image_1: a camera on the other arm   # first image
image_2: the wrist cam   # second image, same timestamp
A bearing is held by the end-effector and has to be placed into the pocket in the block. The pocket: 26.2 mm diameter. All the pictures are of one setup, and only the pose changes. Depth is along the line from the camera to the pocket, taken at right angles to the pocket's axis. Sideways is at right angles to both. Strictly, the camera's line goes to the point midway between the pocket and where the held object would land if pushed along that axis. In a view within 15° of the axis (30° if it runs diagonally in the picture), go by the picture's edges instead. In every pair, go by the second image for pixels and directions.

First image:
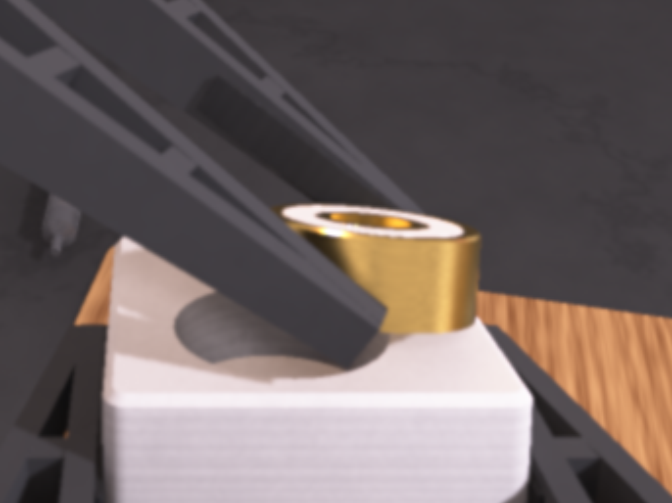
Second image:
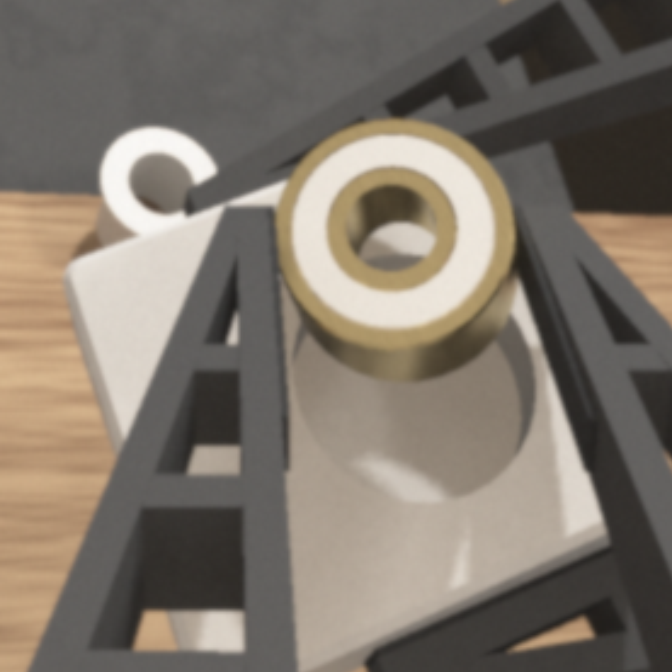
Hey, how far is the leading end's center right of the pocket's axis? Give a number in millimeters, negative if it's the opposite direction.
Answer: -4
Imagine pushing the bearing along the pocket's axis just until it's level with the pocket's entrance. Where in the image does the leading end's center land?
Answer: [397, 279]
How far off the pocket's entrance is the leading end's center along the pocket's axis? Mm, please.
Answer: 4 mm

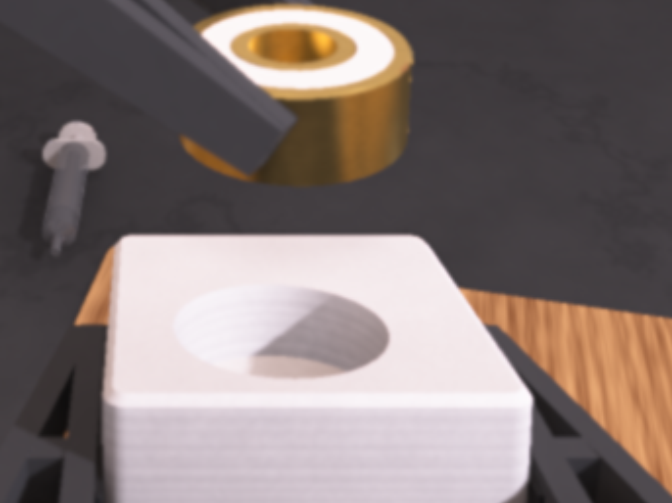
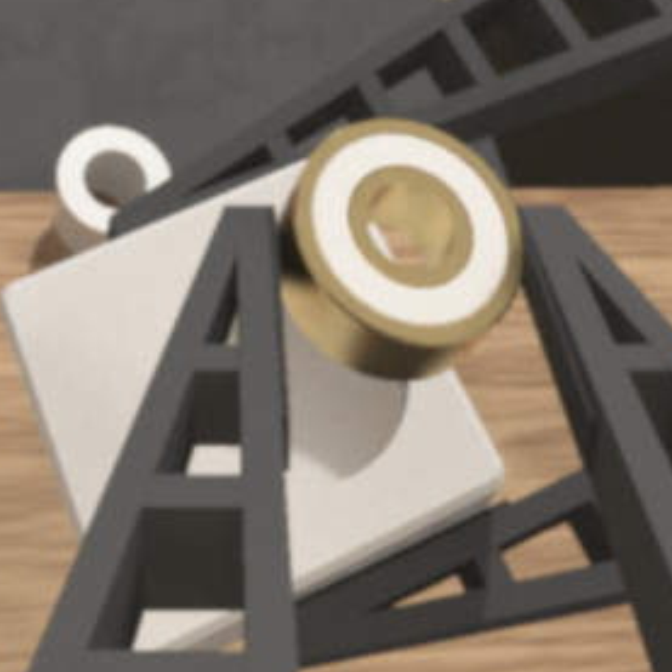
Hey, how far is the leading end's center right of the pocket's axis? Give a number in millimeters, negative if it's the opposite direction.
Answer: +7
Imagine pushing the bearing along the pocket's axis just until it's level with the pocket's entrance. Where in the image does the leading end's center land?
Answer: [364, 345]
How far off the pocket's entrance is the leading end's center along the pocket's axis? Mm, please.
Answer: 27 mm

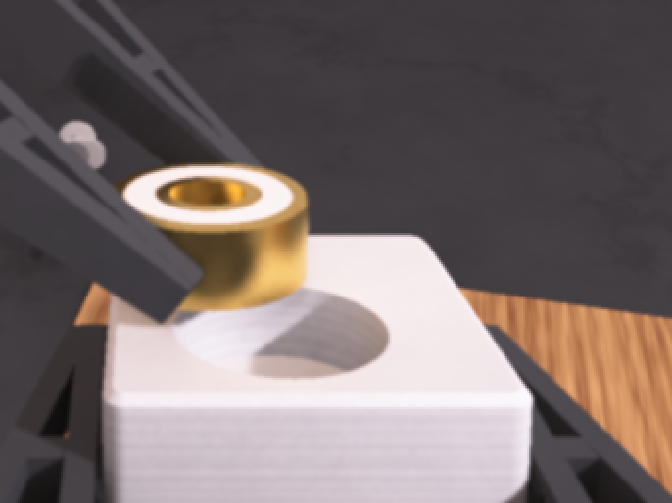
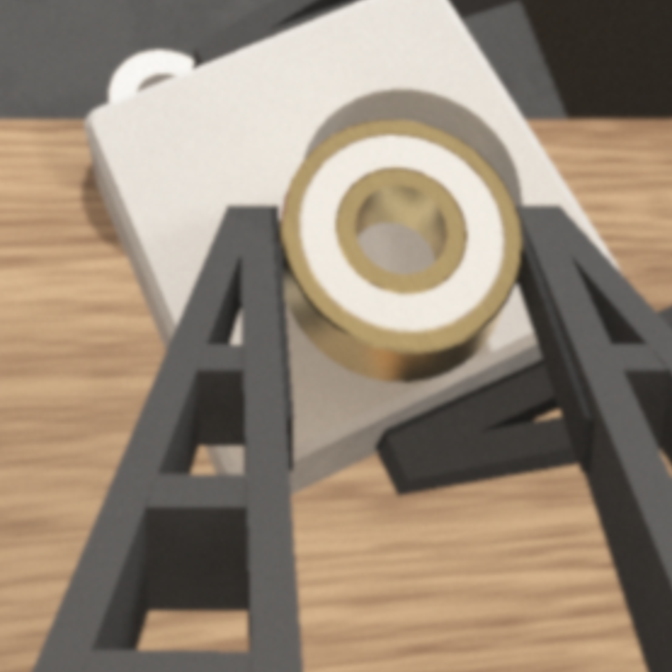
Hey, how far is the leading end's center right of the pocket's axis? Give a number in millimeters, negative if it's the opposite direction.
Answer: 0
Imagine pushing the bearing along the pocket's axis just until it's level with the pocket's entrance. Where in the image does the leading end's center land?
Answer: [389, 279]
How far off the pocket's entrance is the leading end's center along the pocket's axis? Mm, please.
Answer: 5 mm

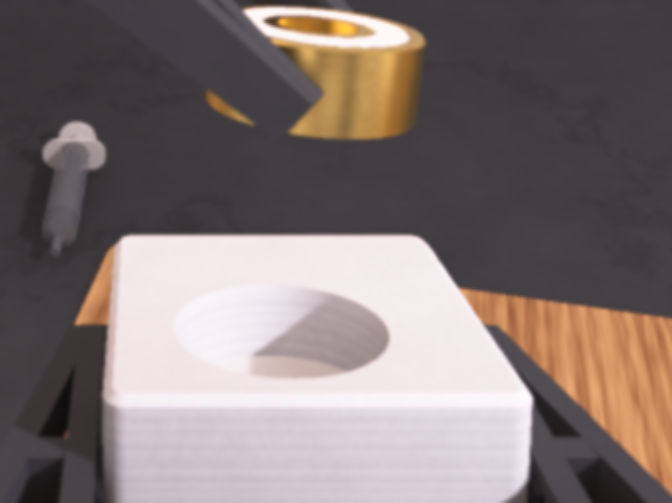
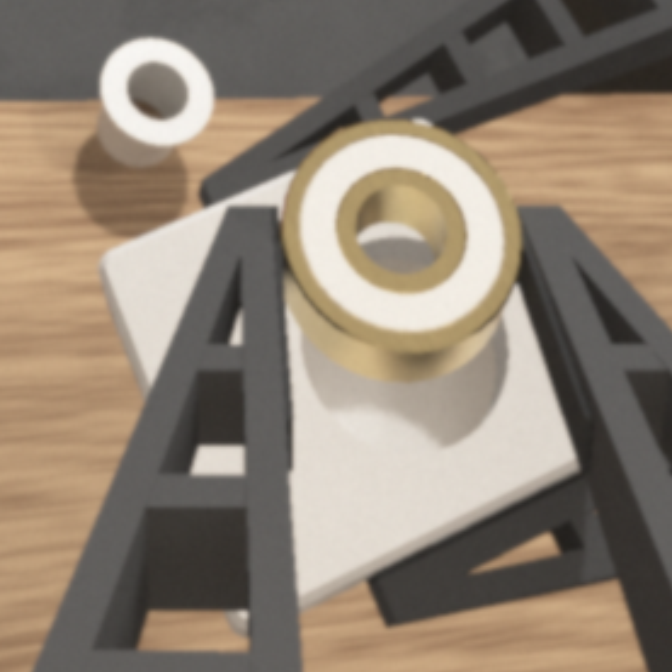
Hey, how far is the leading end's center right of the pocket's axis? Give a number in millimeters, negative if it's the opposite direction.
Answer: -4
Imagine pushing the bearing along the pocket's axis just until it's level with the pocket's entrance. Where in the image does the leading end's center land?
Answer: [370, 324]
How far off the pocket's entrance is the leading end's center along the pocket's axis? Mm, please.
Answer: 27 mm

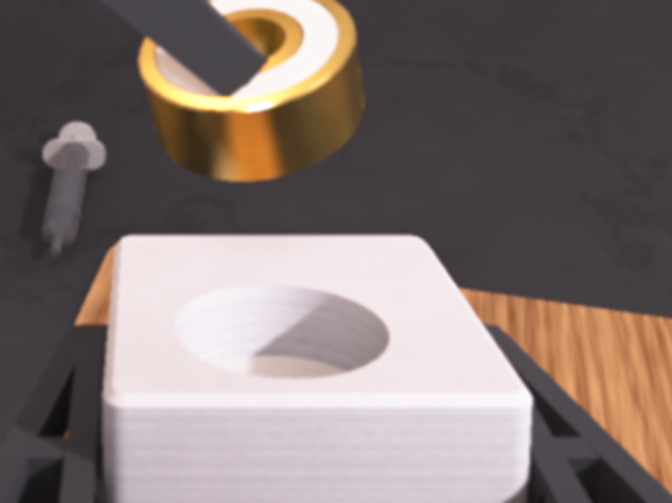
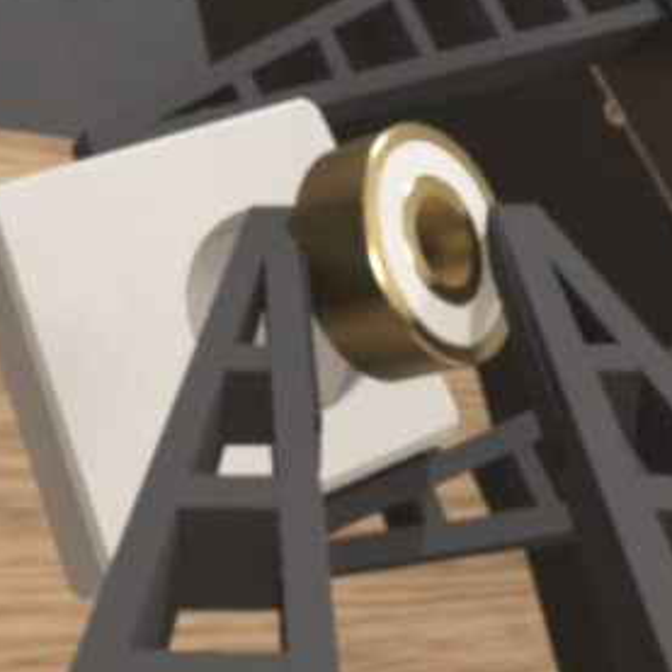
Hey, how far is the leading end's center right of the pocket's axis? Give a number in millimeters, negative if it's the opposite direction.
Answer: 0
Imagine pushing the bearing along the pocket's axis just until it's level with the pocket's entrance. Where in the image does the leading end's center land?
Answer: [285, 332]
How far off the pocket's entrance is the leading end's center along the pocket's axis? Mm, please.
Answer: 27 mm
